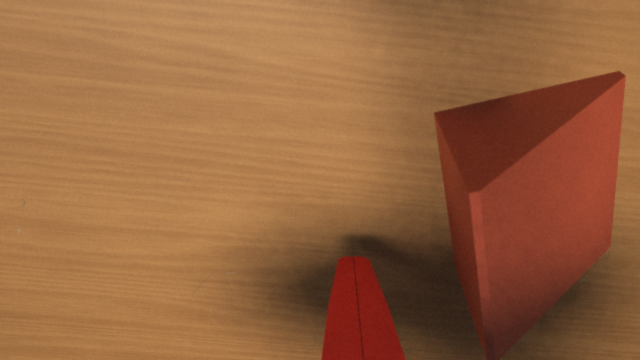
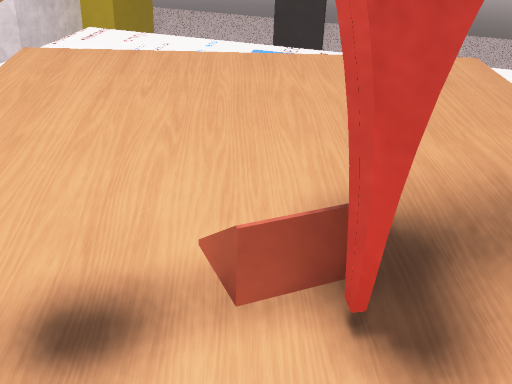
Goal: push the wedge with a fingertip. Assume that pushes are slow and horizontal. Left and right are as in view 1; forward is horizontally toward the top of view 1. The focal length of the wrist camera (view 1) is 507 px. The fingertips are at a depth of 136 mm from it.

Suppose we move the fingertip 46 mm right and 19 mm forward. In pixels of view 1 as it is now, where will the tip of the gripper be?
[539, 204]

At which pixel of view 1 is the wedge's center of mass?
[518, 213]

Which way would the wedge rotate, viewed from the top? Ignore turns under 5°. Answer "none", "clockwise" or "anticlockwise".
none

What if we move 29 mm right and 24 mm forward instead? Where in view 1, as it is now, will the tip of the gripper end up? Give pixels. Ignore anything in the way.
[475, 189]
